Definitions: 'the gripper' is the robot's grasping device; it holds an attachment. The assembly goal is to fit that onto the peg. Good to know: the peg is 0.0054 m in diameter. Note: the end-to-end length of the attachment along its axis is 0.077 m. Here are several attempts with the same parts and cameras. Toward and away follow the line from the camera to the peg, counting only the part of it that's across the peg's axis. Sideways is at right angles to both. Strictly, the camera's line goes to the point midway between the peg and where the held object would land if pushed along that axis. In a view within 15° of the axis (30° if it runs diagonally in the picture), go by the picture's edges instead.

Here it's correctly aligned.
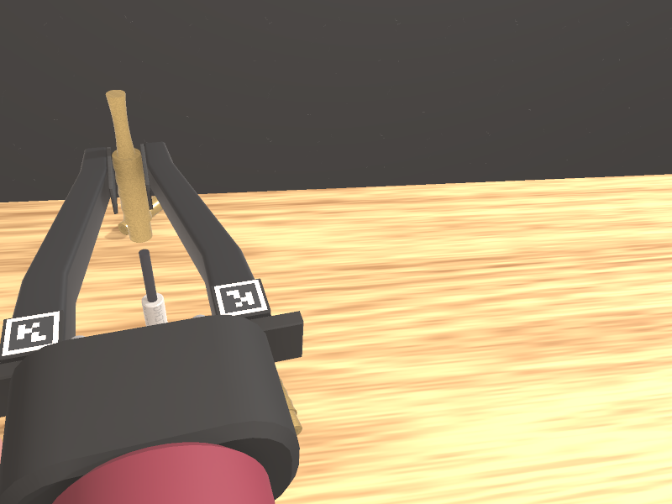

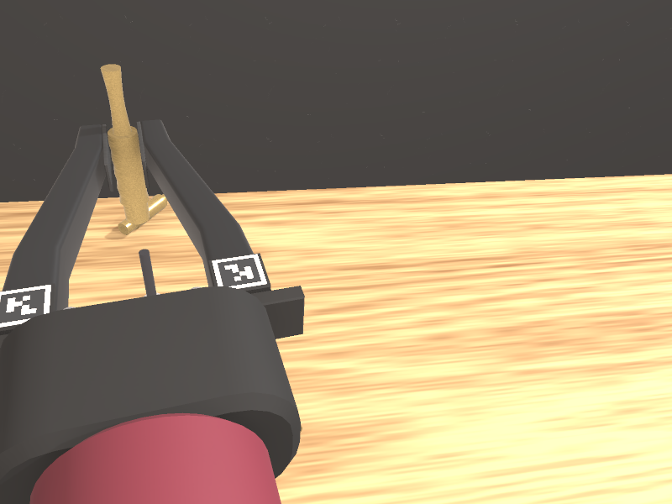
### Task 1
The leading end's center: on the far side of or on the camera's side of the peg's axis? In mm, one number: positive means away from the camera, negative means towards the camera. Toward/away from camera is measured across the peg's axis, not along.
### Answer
0
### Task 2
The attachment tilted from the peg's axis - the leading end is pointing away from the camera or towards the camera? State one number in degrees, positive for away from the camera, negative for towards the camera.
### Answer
0
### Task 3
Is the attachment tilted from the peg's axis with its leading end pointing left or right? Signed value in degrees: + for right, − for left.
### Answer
0
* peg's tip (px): (144, 252)
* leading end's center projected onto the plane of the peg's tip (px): (144, 252)
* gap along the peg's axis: 22 mm

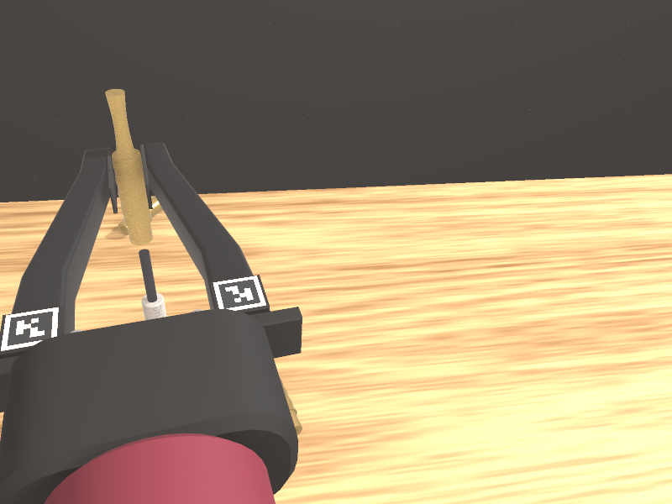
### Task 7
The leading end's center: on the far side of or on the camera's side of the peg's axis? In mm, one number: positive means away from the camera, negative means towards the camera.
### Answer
-2
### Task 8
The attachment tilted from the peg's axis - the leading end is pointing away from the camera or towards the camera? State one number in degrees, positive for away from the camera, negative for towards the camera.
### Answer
-3
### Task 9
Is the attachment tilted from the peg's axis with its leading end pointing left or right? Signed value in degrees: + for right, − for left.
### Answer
0
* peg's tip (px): (144, 252)
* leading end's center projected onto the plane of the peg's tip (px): (144, 254)
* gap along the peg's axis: 10 mm

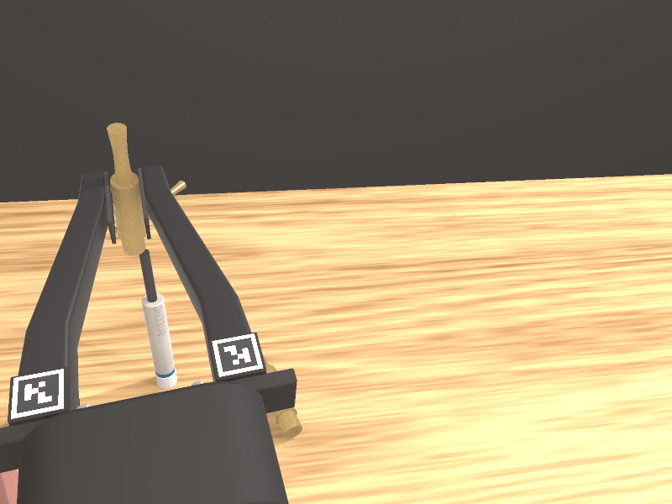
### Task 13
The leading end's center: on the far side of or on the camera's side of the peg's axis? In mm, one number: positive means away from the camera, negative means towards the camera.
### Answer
+3
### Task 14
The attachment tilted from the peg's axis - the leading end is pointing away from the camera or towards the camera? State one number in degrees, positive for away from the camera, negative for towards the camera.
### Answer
+11
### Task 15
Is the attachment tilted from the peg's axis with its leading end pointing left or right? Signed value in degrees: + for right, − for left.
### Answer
-2
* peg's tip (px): (144, 252)
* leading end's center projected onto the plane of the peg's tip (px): (134, 249)
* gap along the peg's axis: 1 mm

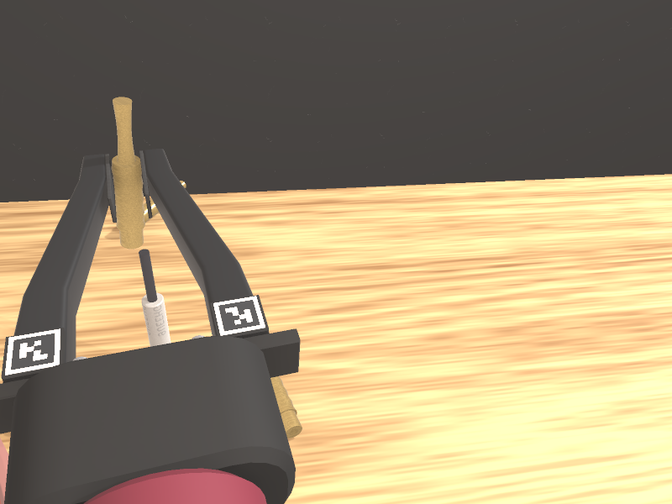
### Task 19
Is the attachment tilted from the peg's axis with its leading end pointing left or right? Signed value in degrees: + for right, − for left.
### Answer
-5
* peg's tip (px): (144, 252)
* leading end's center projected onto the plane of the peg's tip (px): (134, 253)
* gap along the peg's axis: 8 mm

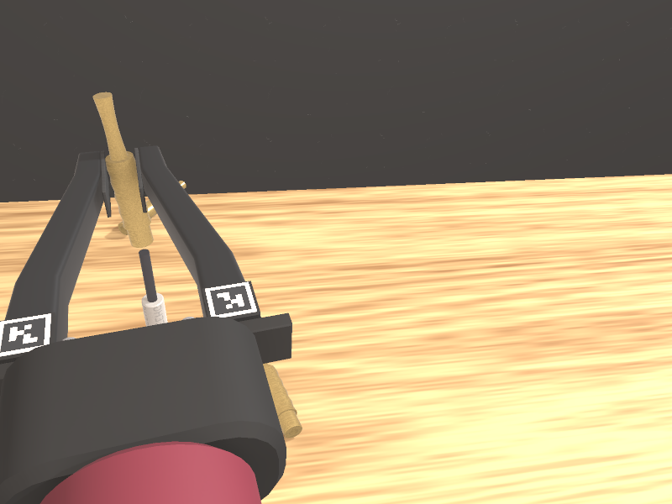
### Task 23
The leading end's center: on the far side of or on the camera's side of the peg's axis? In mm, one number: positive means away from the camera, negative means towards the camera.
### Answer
-1
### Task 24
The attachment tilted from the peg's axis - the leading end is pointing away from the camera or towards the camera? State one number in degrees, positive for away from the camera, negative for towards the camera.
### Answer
-6
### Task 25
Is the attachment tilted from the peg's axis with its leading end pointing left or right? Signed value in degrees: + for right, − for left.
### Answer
+4
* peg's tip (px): (144, 252)
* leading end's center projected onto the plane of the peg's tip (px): (144, 254)
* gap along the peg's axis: 8 mm

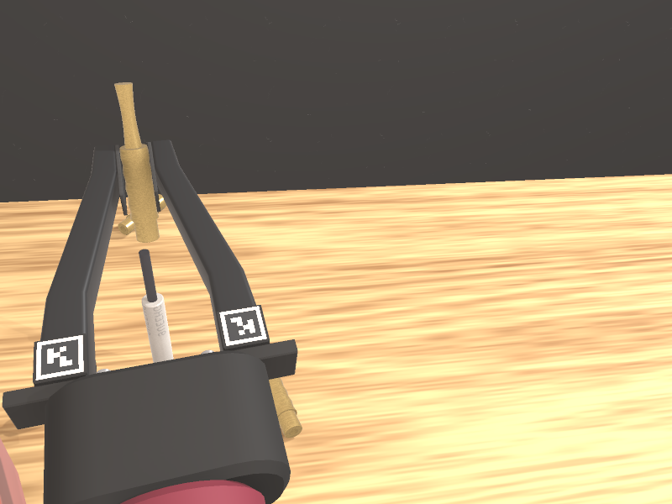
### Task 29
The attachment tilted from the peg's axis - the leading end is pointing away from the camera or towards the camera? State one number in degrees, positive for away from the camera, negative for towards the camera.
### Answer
-16
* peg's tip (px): (144, 252)
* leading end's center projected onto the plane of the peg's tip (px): (150, 251)
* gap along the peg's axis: 8 mm

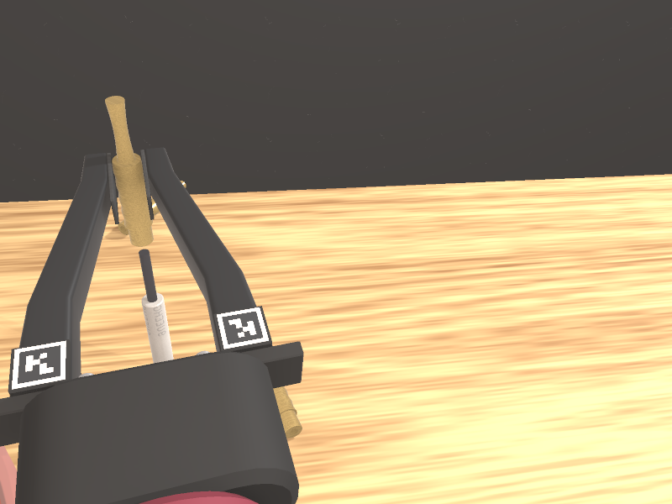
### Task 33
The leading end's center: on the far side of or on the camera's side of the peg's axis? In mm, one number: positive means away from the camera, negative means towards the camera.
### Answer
-1
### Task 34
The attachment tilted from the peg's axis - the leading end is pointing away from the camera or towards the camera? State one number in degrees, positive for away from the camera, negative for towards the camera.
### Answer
+1
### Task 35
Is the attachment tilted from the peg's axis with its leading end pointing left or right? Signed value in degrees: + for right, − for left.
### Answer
+1
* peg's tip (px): (144, 252)
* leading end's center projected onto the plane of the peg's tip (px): (144, 253)
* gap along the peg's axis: 9 mm
